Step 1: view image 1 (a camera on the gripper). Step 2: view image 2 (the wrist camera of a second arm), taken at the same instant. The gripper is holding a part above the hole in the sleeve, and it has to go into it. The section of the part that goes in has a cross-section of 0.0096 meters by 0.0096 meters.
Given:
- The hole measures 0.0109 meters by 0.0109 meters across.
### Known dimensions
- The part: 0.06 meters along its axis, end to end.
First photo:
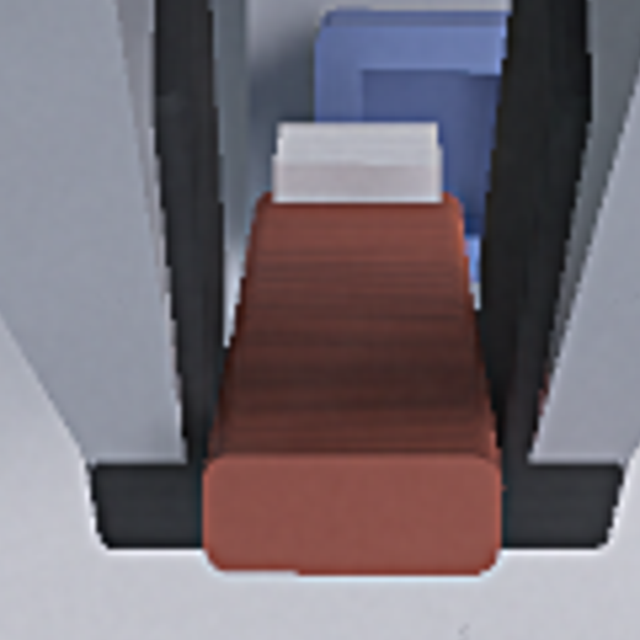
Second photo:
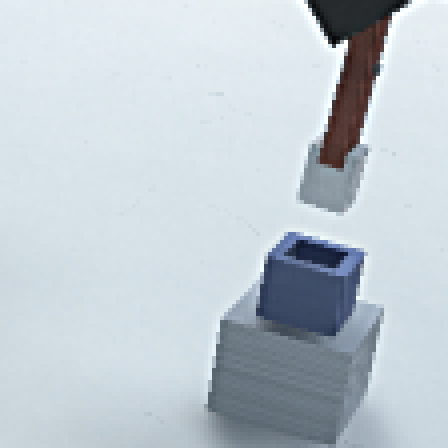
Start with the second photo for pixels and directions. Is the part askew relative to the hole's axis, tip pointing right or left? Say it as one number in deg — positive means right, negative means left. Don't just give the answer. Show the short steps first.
Tip at (326, 201)
30 mm back along its center line: (363, 56)
If it were straight, that would be at (353, 54)
The difference has a component of 9.6 px right
At about 5.3 px/mm, that's 9.6 / 5.3 = 1.8 mm
Its tail end leans asin(1.8 / 30) = 3° that way, so its tip points left
Answer: -3
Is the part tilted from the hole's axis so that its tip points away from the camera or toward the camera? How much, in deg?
Away, 1 deg
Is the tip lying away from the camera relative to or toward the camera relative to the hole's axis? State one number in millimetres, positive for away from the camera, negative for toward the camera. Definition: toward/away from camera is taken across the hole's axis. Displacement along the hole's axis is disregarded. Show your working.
Tip at (326, 201), hole at (316, 253)
Gap along the axis ≈ 13.2 mm
Pushed straight in, it lands at (314, 263)
Its miss has a component of 10.0 px toward the camera
Scale that way ≈ 1.79 px/mm
Offset = 10.0 / 1.79 = 5.6 mm
Answer: -5.6
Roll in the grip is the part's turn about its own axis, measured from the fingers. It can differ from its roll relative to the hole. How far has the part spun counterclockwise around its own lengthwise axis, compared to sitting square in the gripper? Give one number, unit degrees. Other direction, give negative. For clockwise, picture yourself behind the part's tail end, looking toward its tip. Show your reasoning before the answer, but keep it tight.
Across its tip, its midline runs from (304, 194) to (348, 208)
Square in the fingers, that would run from (304, 194) to (348, 208)
So it's rolled about 0°
Answer: 0
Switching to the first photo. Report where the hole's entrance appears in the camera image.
(440, 156)
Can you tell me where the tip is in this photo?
(357, 201)
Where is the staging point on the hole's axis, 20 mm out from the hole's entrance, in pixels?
(448, 202)
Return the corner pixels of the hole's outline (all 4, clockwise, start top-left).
(360, 72), (524, 74), (518, 237), (358, 235)
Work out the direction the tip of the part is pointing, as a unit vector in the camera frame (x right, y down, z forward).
[0.02, -0.39, 0.92]
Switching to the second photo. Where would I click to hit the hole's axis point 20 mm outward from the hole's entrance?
(334, 160)
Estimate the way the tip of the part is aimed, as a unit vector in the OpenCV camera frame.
[-0.25, 0.90, 0.35]
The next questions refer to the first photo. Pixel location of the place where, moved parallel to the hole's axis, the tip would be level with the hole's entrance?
(359, 170)
